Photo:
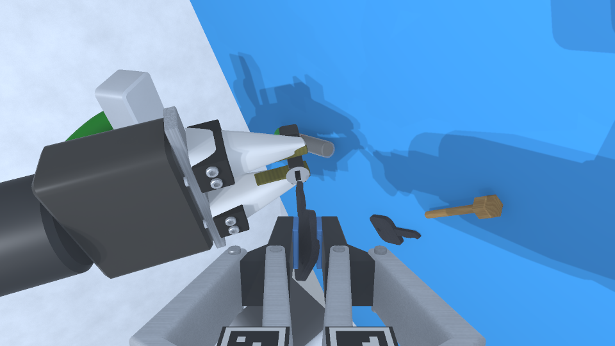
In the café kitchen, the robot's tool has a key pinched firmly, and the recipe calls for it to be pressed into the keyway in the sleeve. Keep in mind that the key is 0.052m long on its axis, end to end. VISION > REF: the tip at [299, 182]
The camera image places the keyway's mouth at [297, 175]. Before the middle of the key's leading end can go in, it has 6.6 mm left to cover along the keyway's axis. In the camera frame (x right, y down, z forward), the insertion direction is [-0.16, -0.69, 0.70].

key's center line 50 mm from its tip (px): [307, 266]
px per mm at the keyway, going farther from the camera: 1.3
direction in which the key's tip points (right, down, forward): [-0.08, -0.72, 0.69]
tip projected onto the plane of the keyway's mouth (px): [297, 173]
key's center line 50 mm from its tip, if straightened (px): [316, 263]
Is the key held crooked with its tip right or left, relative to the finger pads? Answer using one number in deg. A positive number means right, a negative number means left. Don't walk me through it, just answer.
-5
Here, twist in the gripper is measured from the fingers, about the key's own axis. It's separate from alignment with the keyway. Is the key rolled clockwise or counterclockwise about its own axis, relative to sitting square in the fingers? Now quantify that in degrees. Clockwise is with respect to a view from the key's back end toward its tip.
clockwise, 17°
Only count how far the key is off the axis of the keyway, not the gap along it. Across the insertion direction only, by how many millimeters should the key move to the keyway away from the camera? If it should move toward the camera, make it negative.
+1.5 mm
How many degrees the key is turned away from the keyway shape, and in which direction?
22° clockwise
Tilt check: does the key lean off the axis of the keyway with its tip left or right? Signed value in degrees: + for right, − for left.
5
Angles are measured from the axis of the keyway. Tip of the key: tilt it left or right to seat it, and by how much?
Left by 5°
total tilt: 5°
